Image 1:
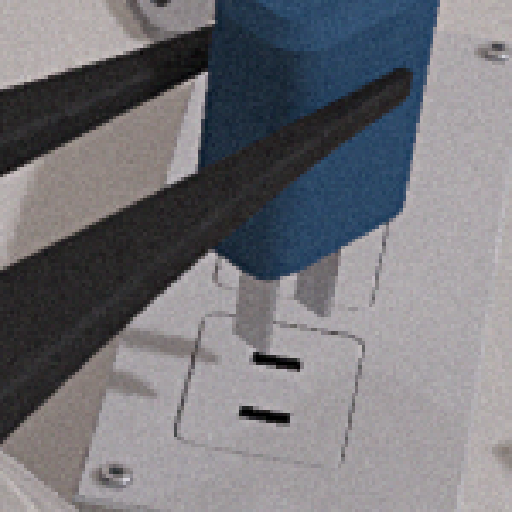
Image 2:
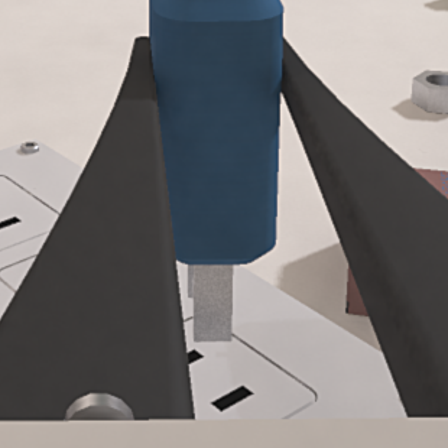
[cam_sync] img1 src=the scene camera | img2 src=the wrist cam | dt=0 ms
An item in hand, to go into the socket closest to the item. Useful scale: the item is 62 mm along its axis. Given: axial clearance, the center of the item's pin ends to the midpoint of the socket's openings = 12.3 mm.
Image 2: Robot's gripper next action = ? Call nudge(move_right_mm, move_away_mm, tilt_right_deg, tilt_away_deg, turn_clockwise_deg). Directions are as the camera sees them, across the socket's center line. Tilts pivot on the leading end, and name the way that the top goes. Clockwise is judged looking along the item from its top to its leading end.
nudge(-0.1, -0.2, 0, 0, -37)
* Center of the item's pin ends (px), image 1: (281, 325)
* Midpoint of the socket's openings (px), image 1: (270, 388)
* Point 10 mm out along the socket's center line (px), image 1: (277, 337)
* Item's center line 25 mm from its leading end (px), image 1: (301, 191)
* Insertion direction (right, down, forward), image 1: [-0.02, 0.73, 0.68]
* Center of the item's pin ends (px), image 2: (208, 317)
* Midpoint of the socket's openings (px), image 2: (207, 379)
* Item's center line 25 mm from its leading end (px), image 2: (210, 187)
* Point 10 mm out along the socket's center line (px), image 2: (207, 330)
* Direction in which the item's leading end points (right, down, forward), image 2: [0.02, 0.95, 0.30]
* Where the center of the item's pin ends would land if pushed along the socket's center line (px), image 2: (208, 378)
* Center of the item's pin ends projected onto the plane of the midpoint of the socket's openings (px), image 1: (272, 388)
